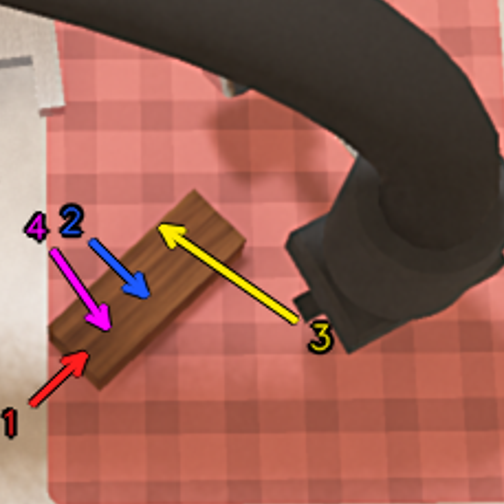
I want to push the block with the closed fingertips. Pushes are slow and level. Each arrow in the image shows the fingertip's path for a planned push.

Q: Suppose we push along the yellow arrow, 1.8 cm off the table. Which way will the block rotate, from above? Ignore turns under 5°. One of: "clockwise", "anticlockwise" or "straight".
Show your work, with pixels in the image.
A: The push goes from [294, 319] to [163, 227].
In the image, it goes mostly left.
The center of mass is at [146, 290].
The push's line passes above the center of mass.
Pushing left, above the center of mass, turns it counterclockwise.
Answer: anticlockwise
